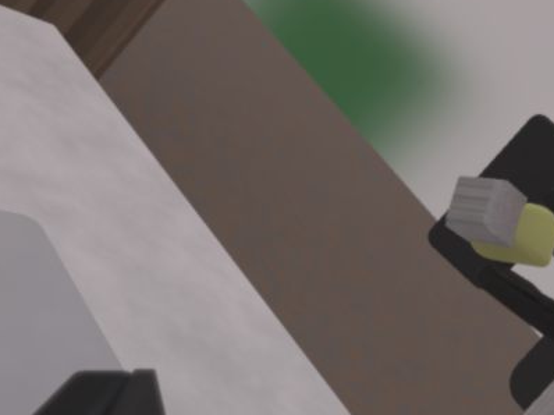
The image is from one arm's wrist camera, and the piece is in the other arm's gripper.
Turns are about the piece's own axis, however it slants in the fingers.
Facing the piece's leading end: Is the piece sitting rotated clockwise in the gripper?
No
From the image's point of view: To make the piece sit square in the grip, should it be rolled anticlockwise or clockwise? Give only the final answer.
Clockwise
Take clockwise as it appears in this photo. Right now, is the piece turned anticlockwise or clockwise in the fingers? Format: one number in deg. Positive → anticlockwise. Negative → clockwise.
32
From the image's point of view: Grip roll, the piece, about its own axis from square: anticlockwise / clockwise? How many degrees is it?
Anticlockwise, 32°
